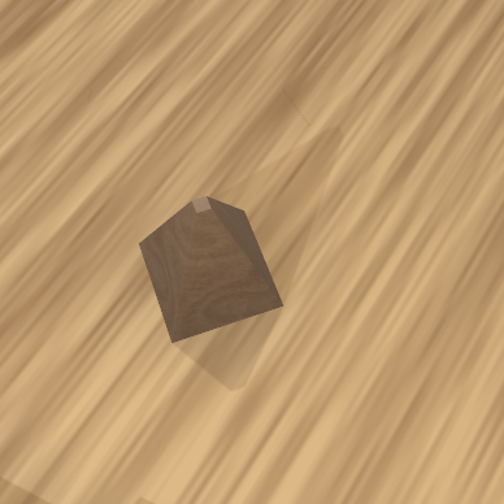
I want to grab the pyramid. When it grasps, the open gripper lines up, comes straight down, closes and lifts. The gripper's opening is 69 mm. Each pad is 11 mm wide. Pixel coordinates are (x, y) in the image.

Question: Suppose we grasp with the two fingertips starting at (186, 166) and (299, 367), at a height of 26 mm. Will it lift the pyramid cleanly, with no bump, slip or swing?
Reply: Yes.
